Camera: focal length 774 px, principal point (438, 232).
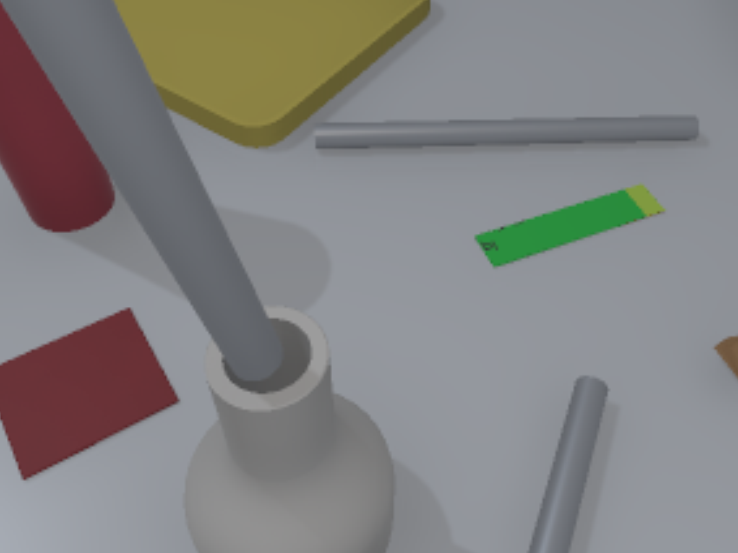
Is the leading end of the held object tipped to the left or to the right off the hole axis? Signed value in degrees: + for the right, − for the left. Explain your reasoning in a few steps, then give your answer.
Leading end at (257, 356)
50 mm back along its center line: (161, 185)
If it were straight, that would be at (216, 162)
The difference has a component of 58.6 px to the left
At about 7.6 px/mm, that's 58.6 / 7.6 = 7.7 mm
Its tail end leans asin(7.7 / 50) = 9° that way, so its leading end points to the right
Final answer: +9

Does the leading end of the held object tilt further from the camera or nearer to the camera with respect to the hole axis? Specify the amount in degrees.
2° further

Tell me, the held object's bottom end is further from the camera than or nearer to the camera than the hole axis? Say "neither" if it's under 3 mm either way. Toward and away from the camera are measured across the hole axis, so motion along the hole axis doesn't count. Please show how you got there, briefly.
Leading end at (257, 356), hole at (267, 354)
Gap along the axis ≈ 2.6 mm
Pushed straight in, it lands at (258, 364)
Its miss has a component of 7.8 px nearer to the camera
Scale that way ≈ 4.42 px/mm
Offset = 7.8 / 4.42 = 1.8 mm
Final answer: neither

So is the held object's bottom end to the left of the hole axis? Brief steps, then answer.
Leading end at (257, 356), hole at (267, 354)
Gap along the axis ≈ 2.6 mm
Pushed straight in, it lands at (258, 364)
Its miss has a component of 10.6 px to the left
Scale that way ≈ 5.41 px/mm
Offset = 10.6 / 5.41 = 2.0 mm
Final answer: Yes

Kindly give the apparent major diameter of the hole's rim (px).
90

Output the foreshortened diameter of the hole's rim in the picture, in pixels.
73

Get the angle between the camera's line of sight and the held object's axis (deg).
32

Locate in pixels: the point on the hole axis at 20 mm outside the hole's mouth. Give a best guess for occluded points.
(255, 291)

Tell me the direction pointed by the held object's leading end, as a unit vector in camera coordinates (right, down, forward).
[0.07, 0.59, 0.80]

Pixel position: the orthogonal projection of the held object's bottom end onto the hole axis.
(265, 346)
